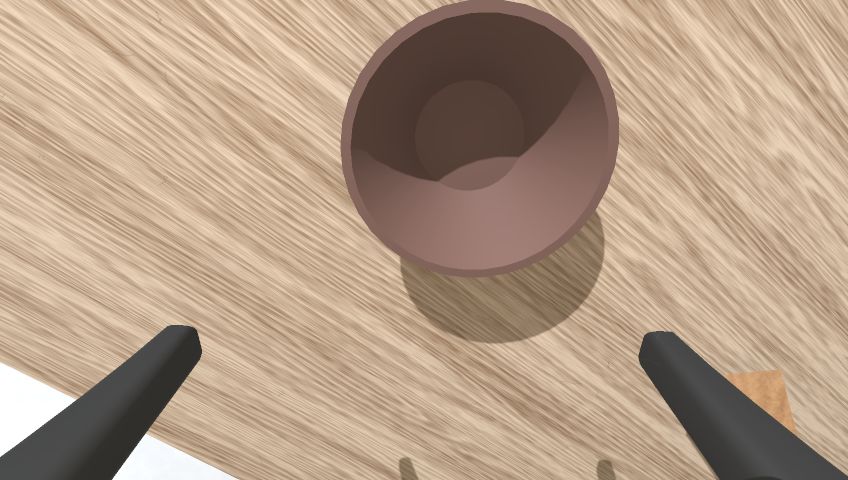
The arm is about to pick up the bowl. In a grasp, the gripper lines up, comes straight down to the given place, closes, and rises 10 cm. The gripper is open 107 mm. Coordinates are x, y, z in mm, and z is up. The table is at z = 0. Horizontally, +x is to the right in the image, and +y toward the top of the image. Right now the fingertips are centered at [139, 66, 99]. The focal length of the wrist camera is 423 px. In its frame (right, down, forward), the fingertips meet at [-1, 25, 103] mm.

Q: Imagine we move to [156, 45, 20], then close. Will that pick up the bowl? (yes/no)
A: no

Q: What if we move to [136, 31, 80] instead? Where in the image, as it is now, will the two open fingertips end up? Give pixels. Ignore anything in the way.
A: [244, 394] and [581, 398]

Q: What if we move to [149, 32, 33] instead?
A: [317, 307] and [573, 310]

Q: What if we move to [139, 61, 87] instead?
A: [224, 328] and [616, 333]

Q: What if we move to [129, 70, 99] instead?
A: [153, 327] and [602, 333]

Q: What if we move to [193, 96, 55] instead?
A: [422, 171] and [769, 176]

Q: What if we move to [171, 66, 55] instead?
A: [357, 259] and [673, 263]

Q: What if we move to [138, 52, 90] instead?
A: [223, 361] and [611, 366]

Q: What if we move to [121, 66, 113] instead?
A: [84, 381] and [586, 387]
